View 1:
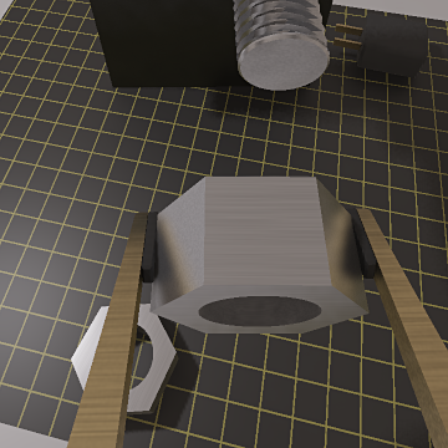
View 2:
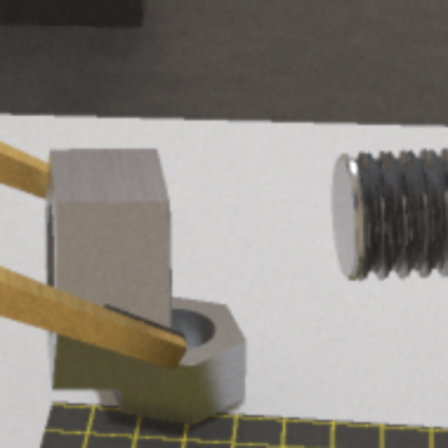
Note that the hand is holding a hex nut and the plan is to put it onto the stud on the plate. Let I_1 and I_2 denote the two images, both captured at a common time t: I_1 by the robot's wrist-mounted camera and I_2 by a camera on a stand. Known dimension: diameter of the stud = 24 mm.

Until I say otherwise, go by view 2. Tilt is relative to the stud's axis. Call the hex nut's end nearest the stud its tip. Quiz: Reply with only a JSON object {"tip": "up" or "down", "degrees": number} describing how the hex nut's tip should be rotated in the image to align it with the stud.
{"tip": "up", "degrees": 2}

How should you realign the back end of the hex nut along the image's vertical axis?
Tilt it down

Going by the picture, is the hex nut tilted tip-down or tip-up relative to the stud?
tip-down

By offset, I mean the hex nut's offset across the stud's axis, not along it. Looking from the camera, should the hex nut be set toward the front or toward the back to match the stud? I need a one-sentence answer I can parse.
It should be set toward the front.

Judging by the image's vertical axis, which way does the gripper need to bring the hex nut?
Up

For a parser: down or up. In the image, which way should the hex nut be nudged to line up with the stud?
up

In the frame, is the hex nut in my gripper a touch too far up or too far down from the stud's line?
down
